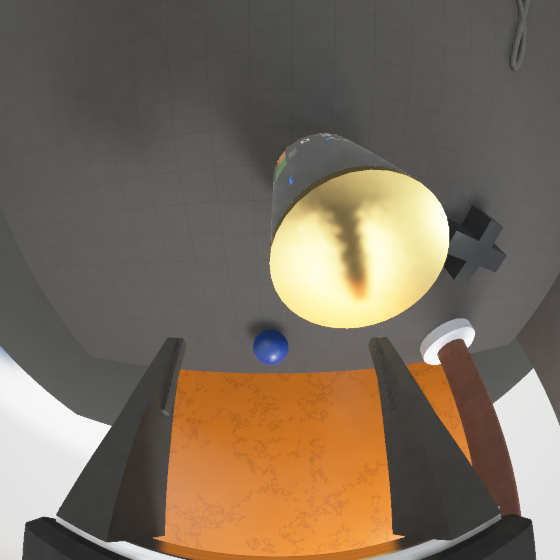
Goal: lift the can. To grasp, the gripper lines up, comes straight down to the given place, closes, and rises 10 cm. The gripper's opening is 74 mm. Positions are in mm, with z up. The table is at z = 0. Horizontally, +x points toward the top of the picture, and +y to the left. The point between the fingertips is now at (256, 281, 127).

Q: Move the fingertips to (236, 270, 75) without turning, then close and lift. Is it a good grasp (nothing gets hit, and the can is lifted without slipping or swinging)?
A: No.
